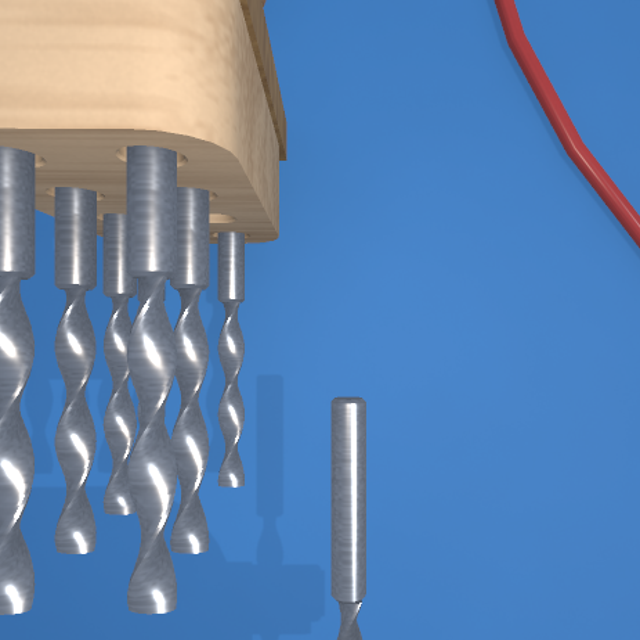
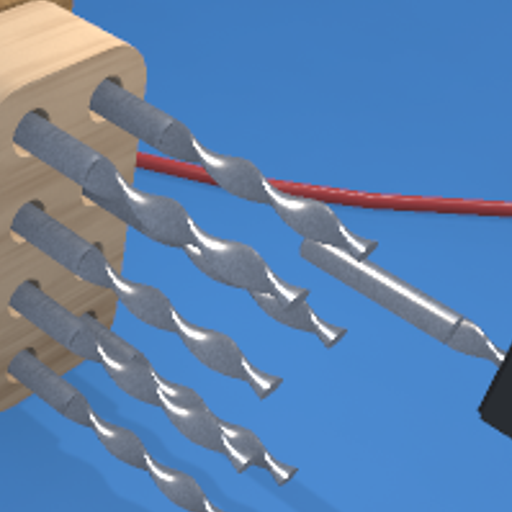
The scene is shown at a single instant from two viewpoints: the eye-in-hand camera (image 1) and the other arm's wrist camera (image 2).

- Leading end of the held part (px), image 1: (348,398)
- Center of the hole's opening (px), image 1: (214,218)
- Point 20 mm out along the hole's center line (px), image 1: (214,310)
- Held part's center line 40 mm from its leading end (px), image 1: (348,605)
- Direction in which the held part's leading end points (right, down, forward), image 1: [0.00, -1.00, 0.00]
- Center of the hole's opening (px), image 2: (89,261)
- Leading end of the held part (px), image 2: (307,242)
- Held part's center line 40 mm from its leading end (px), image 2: (463,336)
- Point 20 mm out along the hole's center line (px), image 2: (153,304)
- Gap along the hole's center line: 37.5 mm
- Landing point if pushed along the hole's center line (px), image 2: (180,166)
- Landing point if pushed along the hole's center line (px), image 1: (348,203)
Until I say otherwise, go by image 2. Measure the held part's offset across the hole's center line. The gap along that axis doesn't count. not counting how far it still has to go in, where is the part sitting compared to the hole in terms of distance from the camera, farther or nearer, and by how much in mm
farther, 12.4 mm
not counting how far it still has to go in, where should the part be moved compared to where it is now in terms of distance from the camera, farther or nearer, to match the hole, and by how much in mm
nearer, 12.4 mm
